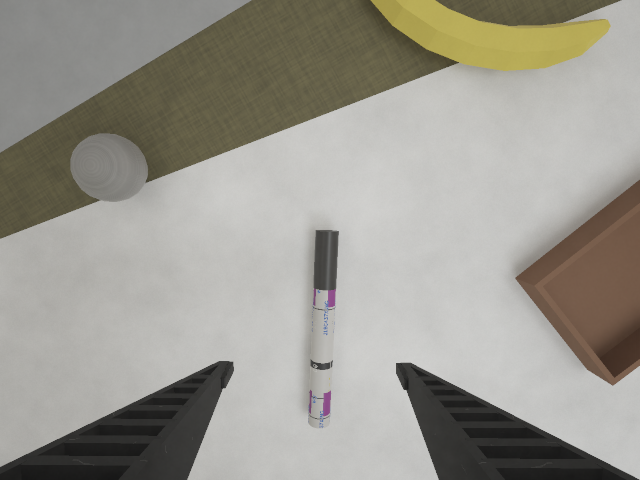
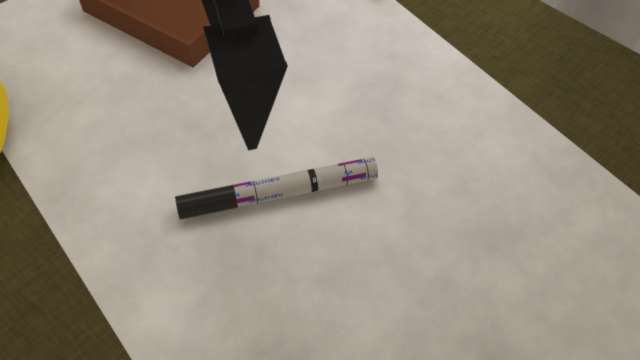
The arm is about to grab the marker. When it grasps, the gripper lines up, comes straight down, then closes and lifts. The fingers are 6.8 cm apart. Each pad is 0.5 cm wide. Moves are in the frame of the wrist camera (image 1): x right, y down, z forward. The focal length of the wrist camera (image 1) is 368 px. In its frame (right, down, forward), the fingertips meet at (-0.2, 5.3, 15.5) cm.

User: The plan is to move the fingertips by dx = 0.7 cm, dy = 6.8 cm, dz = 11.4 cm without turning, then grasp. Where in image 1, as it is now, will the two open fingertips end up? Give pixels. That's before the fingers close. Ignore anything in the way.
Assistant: (280, 405) and (373, 406)

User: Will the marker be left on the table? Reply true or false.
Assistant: false
